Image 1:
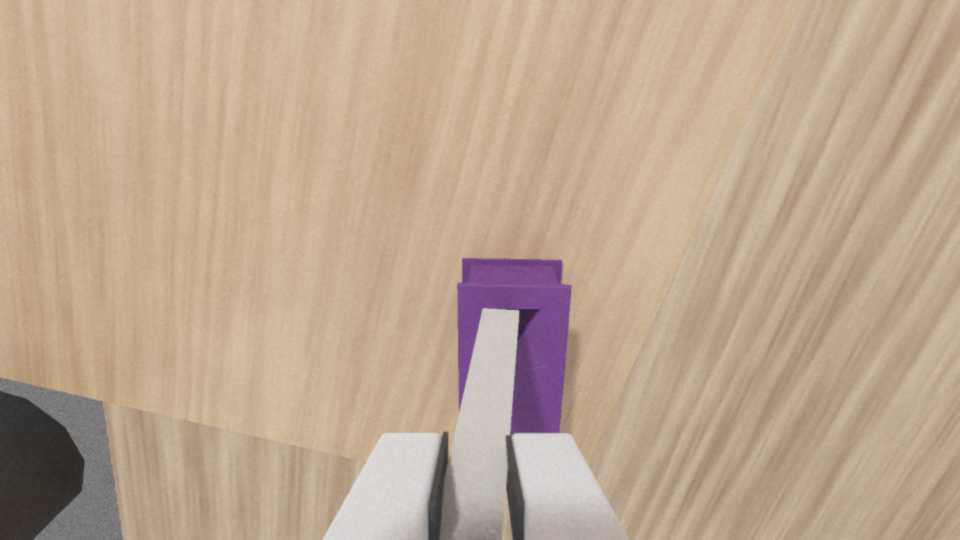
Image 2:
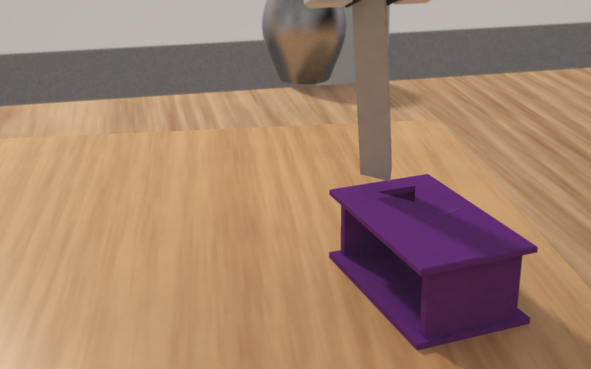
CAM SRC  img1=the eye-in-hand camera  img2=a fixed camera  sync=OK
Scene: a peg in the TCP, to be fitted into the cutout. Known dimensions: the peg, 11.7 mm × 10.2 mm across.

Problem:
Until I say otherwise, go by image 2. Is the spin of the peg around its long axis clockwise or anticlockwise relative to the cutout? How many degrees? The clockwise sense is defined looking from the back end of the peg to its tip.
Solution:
0 degrees
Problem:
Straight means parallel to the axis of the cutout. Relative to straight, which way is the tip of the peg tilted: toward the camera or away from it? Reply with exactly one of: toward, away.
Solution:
away
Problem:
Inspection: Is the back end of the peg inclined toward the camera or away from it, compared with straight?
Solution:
The back end is inclined 3° toward the camera.
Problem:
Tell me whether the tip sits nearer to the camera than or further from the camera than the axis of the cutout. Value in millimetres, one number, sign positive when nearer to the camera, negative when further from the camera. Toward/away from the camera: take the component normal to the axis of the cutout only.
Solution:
-0.3
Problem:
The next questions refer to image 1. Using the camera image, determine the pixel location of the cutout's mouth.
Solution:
[518, 319]
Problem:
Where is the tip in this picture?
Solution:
[500, 318]
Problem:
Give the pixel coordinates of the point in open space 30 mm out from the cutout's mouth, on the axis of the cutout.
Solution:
[523, 369]
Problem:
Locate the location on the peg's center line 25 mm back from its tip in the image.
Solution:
[494, 362]
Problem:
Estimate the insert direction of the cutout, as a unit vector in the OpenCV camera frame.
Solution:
[0.03, -0.37, 0.93]
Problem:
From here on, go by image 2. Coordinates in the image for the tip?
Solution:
[380, 174]
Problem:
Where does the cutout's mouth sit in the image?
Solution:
[402, 193]
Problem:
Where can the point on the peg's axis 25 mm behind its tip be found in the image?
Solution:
[378, 102]
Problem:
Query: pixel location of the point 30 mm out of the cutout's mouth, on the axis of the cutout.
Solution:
[405, 106]
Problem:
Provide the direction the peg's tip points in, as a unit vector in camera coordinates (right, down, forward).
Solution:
[0.08, 0.90, 0.42]
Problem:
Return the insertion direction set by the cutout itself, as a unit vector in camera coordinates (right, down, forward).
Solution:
[0.01, 0.93, 0.37]
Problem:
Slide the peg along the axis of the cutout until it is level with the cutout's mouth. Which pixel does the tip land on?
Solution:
[380, 192]
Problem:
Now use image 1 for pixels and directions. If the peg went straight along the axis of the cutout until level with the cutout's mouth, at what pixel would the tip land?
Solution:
[500, 309]
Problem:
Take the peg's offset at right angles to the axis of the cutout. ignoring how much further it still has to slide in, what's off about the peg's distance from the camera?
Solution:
it's too close
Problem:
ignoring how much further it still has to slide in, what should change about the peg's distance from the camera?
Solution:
make it farther
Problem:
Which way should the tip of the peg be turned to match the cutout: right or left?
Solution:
Left
